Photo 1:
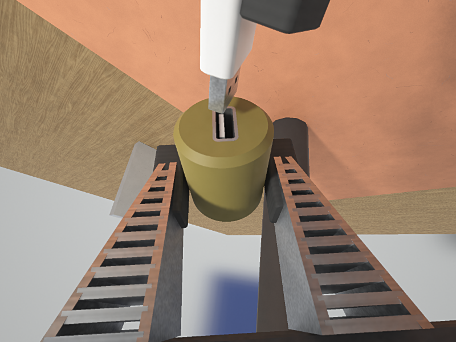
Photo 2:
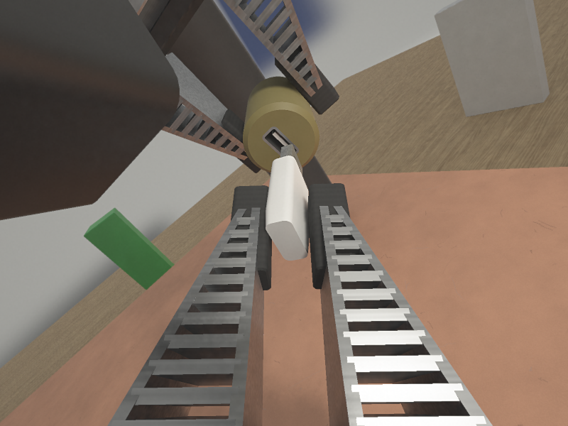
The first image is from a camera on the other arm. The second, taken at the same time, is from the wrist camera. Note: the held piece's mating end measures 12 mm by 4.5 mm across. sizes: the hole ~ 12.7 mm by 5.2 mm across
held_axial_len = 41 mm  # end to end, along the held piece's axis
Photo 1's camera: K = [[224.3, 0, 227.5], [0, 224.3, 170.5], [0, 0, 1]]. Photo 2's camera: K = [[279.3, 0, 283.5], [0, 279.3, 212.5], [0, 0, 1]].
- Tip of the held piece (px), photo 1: (223,100)
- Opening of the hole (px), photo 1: (224,122)
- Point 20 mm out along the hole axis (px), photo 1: (221,52)
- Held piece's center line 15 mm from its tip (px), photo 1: (229,46)
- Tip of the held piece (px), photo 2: (292,158)
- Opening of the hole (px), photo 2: (280,144)
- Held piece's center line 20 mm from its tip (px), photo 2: (290,192)
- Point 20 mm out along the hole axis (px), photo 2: (283,172)
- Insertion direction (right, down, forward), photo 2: [-0.05, -0.64, 0.77]
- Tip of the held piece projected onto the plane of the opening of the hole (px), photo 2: (291,153)
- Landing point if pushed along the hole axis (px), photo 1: (223,109)
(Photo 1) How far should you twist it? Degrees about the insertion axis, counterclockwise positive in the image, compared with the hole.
+23
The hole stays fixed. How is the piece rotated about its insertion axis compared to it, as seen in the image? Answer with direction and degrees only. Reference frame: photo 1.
clockwise 23 degrees
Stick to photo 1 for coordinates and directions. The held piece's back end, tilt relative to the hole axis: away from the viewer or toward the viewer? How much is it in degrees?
0°
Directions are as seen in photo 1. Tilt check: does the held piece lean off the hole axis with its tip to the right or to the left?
Left
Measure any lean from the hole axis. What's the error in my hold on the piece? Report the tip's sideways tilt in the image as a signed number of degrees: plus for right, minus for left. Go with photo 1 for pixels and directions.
-8°
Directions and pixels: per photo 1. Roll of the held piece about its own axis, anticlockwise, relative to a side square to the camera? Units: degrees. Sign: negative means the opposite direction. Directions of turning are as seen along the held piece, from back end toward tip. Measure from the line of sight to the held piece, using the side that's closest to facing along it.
-17
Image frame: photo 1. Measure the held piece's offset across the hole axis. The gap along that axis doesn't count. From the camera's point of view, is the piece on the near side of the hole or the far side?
The far side.
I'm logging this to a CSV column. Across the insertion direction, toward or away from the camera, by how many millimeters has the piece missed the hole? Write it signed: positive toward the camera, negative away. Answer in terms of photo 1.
-5.8
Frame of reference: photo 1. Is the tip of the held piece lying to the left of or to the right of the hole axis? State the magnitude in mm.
0.1 mm left
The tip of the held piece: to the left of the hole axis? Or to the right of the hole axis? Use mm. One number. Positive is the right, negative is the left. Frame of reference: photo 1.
-0.1
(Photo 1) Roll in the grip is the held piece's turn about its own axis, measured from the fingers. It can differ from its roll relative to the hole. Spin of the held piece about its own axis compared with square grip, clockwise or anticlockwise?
Anticlockwise
